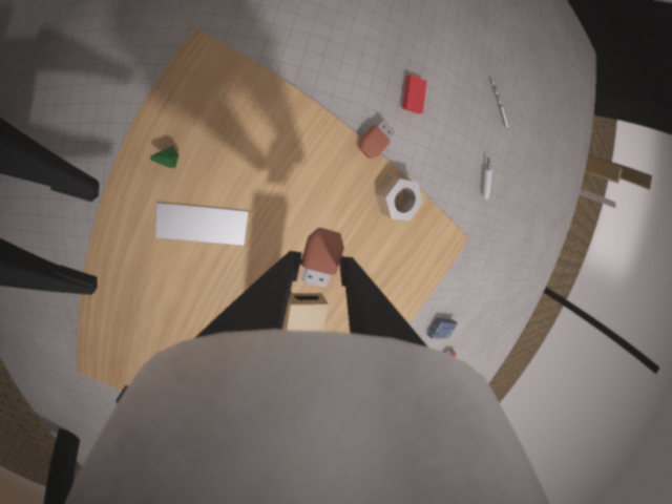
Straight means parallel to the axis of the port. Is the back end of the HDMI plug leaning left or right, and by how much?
Right, 5°
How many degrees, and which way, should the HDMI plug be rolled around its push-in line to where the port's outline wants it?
20° counterclockwise.
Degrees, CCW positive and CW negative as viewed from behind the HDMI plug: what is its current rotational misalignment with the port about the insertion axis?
-20°
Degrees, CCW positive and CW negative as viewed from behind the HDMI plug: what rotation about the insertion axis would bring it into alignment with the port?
20°
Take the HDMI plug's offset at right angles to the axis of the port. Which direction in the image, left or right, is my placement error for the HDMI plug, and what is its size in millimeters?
Right, 1.9 mm
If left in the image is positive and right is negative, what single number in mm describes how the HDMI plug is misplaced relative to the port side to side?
-1.9 mm
